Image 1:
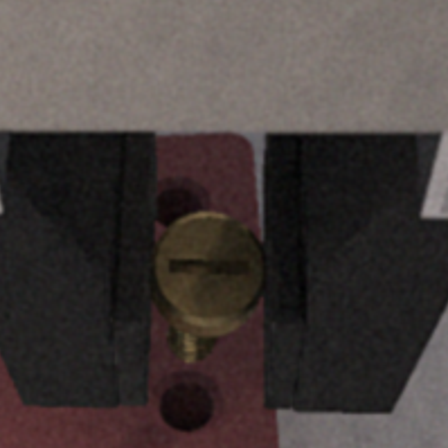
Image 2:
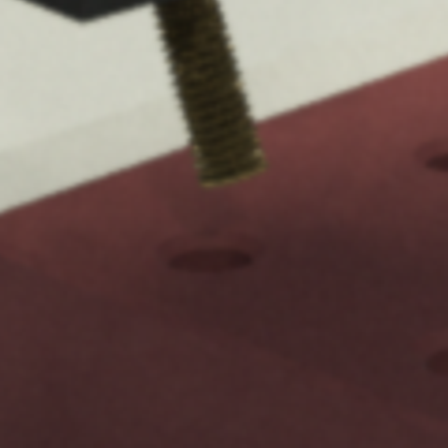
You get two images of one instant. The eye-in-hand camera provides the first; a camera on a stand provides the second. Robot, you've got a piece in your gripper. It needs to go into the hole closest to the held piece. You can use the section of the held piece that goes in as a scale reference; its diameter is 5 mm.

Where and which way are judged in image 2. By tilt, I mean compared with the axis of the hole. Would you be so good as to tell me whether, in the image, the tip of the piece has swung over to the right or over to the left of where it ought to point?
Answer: It has swung 13° over to the right.

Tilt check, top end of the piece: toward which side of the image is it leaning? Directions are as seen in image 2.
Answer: Left

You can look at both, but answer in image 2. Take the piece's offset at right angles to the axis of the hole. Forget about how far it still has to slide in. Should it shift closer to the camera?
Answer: No

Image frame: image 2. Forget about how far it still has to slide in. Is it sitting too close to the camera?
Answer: Yes

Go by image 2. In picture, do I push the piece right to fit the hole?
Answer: No

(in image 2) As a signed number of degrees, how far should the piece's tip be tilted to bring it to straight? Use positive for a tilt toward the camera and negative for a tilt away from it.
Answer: -11°
